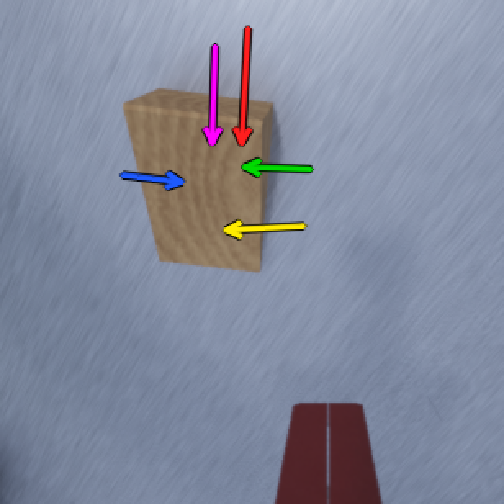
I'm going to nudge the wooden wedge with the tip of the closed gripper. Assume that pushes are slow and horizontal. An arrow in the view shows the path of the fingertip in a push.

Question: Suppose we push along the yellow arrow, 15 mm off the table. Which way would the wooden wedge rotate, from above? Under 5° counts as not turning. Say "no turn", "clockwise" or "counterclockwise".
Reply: clockwise
